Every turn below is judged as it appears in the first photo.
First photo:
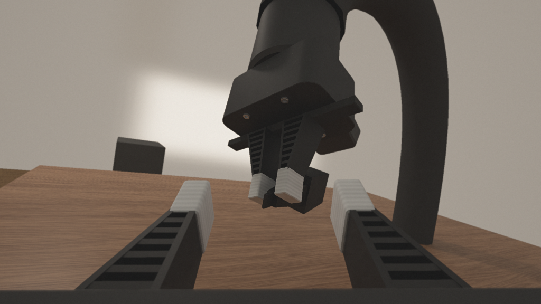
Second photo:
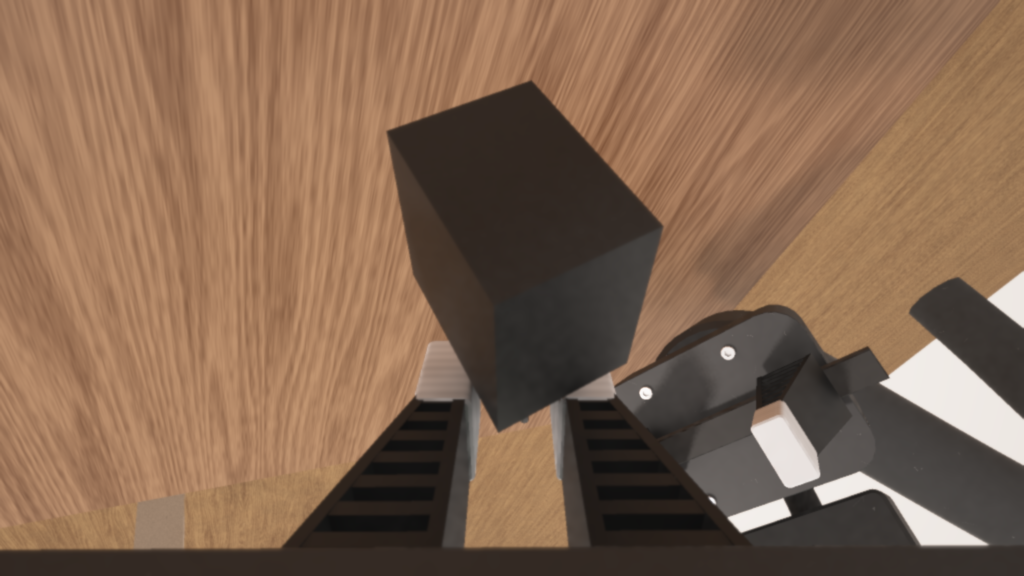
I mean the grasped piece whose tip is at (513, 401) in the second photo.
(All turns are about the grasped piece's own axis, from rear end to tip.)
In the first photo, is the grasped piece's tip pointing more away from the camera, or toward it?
Toward
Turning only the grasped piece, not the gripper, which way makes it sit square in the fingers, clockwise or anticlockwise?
Anticlockwise
